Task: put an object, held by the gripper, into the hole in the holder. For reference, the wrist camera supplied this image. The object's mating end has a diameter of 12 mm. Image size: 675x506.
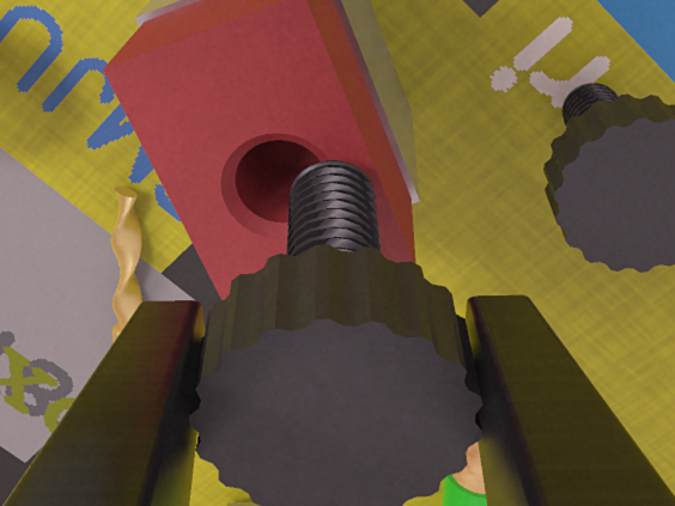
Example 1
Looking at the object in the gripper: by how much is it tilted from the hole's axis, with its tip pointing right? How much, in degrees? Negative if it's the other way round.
-5
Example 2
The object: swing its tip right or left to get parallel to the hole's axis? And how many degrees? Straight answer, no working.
Right, 5 deg
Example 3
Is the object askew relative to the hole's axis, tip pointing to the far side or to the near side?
Near side
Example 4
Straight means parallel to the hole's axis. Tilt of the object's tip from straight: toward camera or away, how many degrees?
Toward, 7°
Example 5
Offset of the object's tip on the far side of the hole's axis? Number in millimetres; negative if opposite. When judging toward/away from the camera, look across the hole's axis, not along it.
-1.4
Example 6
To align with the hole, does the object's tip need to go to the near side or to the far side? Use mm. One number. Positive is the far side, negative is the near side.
1.4
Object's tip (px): (332,194)
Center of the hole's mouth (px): (279,187)
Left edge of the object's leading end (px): (290,189)
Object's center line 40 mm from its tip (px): (336,427)
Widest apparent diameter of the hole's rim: 94 px
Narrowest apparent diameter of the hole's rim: 82 px
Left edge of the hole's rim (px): (233,180)
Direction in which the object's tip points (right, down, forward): [0.00, -0.53, 0.85]
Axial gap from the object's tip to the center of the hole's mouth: 2.0 mm
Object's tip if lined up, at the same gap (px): (278,194)
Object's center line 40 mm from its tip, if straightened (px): (311,386)
